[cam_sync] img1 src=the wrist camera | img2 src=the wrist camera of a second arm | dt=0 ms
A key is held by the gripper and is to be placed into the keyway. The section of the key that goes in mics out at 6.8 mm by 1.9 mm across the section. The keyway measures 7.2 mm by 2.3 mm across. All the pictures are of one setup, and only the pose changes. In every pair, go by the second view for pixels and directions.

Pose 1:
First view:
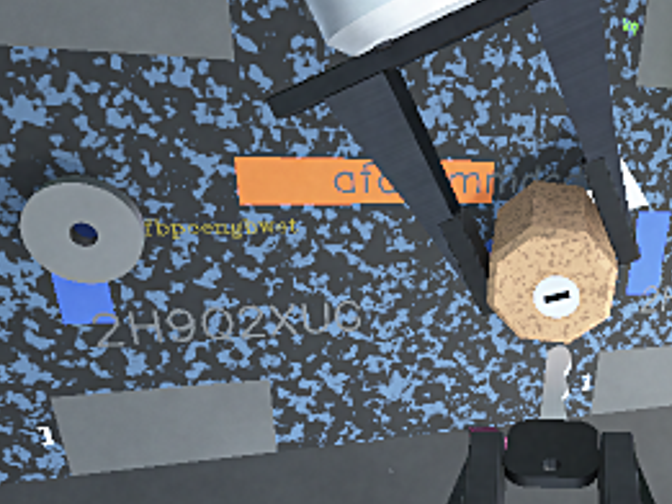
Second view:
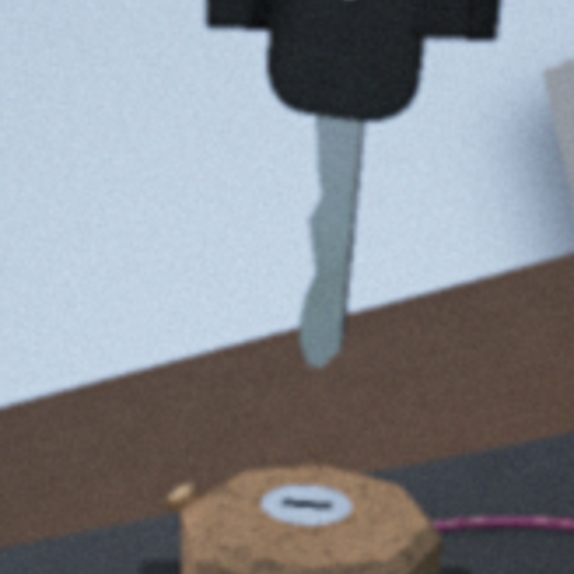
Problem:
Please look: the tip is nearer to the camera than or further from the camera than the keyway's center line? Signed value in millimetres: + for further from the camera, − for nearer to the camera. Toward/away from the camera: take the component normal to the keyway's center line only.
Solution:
4.6
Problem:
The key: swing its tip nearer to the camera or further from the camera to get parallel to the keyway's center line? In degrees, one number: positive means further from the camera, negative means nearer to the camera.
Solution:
-3
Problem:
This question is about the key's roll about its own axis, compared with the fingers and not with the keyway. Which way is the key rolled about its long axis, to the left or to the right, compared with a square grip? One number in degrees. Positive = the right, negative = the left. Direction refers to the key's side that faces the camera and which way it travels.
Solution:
0
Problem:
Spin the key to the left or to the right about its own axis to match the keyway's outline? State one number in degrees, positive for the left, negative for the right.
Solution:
-16
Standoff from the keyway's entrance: 19.7 mm

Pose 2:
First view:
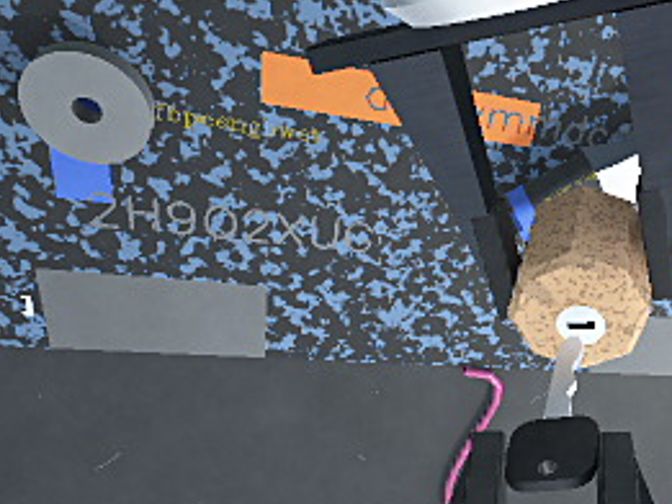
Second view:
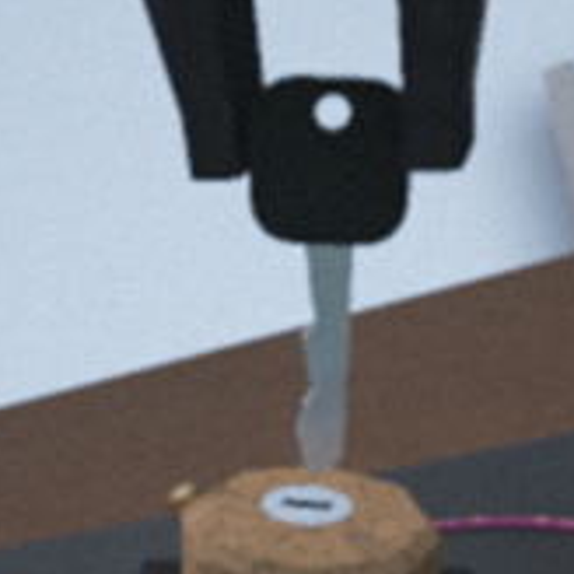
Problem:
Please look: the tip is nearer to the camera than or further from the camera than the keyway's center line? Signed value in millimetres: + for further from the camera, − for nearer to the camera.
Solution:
-0.2
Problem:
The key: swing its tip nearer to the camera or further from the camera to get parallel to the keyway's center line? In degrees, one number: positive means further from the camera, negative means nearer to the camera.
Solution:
-5
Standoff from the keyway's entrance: 5.3 mm

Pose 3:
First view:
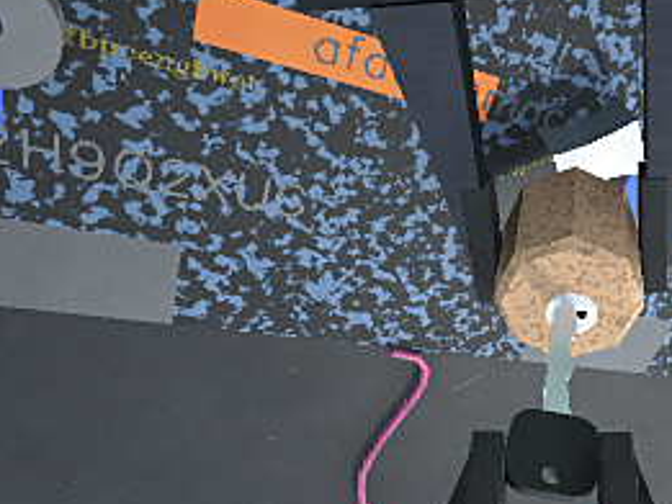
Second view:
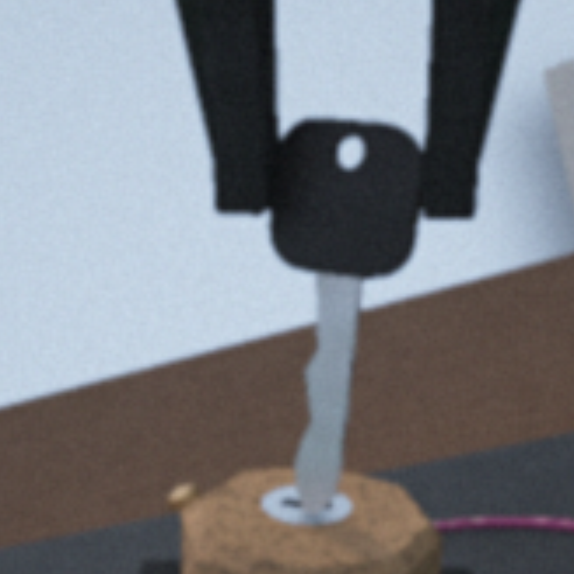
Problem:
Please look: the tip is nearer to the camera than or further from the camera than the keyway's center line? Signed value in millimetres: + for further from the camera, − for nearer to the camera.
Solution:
-2.9
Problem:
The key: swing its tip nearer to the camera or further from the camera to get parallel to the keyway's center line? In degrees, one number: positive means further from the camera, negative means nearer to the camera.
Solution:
9
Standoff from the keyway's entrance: 0.3 mm

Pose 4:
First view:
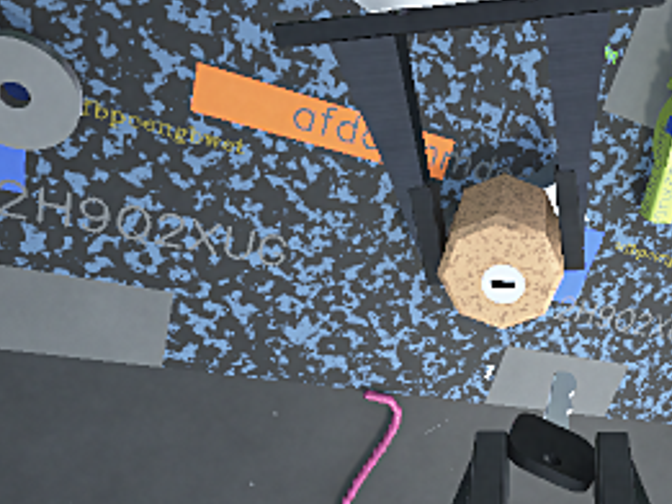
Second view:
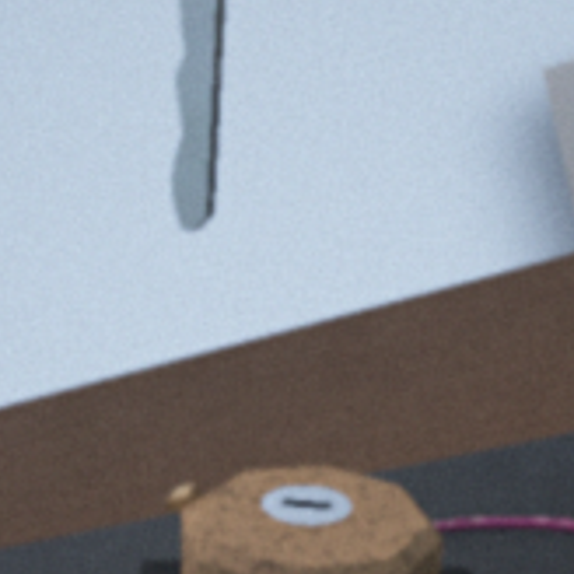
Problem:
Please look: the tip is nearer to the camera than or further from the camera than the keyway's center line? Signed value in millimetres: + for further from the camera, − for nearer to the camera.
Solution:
10.7
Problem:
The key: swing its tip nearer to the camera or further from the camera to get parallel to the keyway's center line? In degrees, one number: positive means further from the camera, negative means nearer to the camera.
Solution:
-13
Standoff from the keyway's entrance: 36.6 mm

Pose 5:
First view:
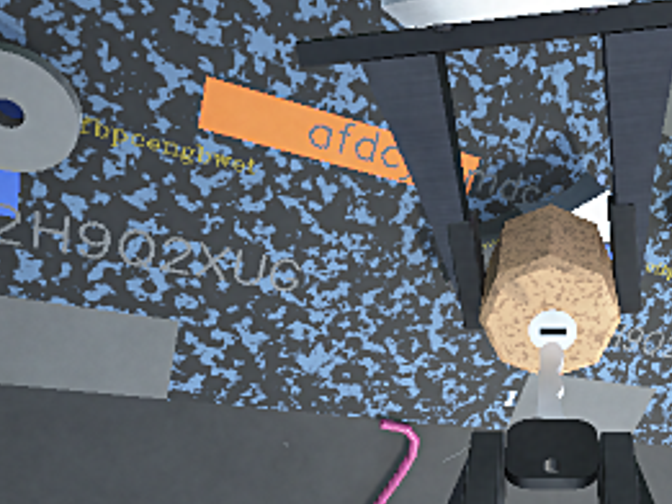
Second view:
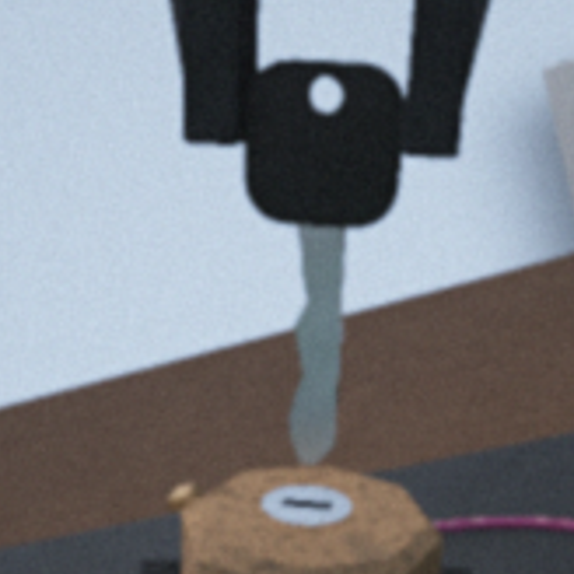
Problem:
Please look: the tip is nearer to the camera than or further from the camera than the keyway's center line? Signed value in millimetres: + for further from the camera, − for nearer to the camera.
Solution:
0.0
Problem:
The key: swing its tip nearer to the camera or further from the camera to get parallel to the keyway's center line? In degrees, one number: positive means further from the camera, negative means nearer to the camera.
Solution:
0
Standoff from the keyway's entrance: 6.7 mm

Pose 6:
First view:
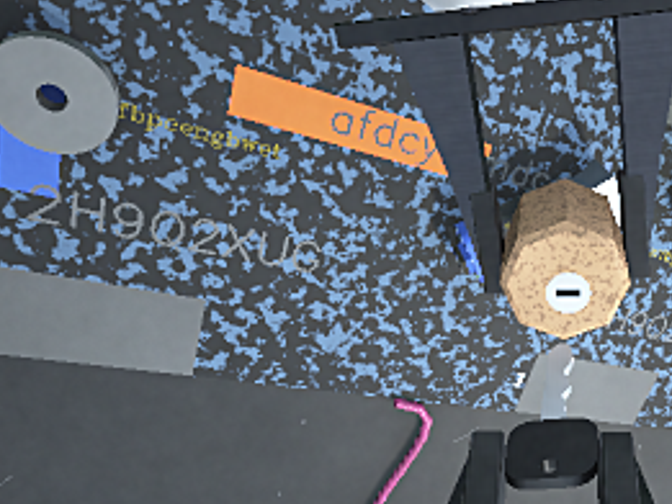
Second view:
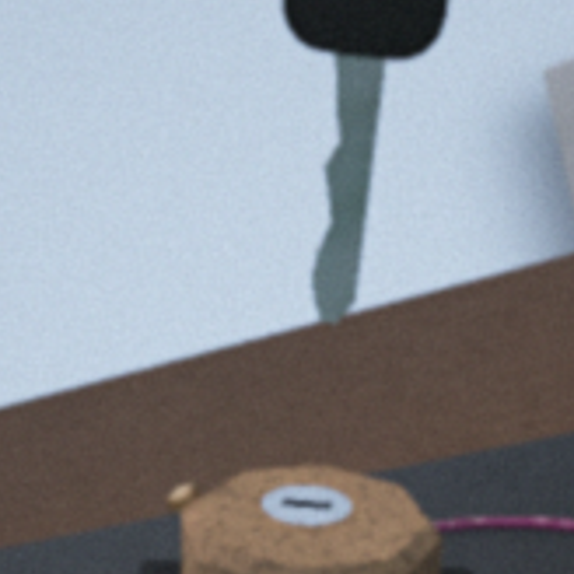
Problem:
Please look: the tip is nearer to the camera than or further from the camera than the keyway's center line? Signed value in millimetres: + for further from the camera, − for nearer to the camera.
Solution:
1.0
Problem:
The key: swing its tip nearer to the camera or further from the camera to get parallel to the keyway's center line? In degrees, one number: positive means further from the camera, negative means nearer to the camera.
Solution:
-1
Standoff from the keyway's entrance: 26.9 mm
